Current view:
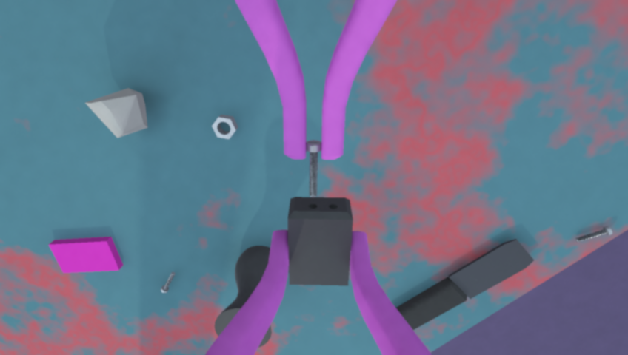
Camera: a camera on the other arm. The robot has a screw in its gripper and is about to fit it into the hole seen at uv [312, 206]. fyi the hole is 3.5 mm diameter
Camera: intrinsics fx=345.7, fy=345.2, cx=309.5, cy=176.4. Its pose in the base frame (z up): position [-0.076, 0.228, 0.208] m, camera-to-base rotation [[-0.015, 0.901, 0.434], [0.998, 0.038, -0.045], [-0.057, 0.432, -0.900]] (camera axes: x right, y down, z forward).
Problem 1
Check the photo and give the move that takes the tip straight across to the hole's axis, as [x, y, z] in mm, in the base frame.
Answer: [-0.1, -0.2, -4.3]
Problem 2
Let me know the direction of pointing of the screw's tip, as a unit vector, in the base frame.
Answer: [1.00, 0.01, -0.01]
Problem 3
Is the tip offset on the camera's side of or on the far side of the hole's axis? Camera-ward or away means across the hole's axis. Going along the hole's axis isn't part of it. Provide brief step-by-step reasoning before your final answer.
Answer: Tip at (313, 195), hole at (312, 206)
Gap along the axis ≈ 7.4 mm
Pushed straight in, it lands at (312, 212)
Its miss has a component of 5.9 px towards the camera
Scale that way ≈ 1.37 px/mm
Offset = 5.9 / 1.37 = 4.3 mm
Answer: camera's side
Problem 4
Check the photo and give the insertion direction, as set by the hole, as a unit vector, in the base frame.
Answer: [1.00, 0.01, -0.01]
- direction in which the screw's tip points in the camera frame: [-0.01, 0.89, 0.45]
